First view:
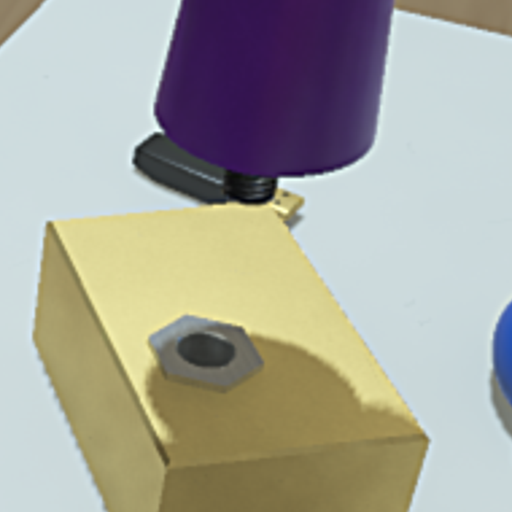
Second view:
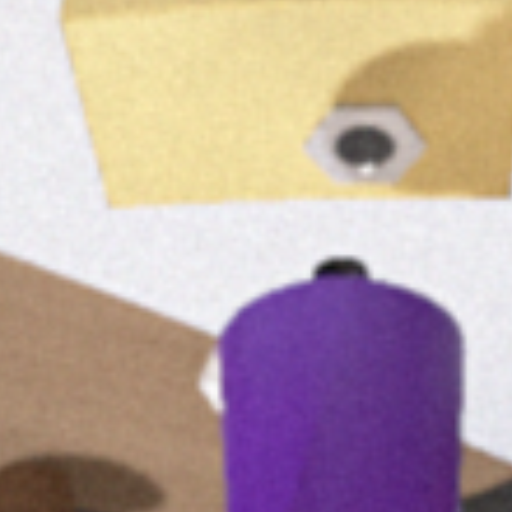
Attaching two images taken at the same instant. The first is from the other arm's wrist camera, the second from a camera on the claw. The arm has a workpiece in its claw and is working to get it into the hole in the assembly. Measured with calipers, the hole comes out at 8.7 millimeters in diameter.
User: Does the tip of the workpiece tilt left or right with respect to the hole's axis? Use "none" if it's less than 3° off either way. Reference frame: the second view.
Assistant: none

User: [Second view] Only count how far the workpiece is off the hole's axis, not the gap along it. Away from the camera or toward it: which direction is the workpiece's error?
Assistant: Toward the camera.

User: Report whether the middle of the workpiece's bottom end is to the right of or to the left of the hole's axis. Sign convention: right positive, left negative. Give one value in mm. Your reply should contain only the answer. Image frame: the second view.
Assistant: -3.5

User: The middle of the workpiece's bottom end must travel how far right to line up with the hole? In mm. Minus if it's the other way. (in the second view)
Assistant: 3.5
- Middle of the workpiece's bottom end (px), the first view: x=248, y=192
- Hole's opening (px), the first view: x=205, y=349
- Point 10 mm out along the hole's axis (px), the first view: x=215, y=298
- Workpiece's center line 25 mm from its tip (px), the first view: x=278, y=44
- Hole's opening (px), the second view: x=364, y=147
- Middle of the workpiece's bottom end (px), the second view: x=341, y=272
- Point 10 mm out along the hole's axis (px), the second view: x=365, y=197
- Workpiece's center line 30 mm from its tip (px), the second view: x=342, y=470
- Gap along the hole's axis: 26.8 mm
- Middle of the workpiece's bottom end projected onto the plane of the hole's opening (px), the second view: x=340, y=130
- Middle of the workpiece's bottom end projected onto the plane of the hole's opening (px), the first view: x=220, y=333
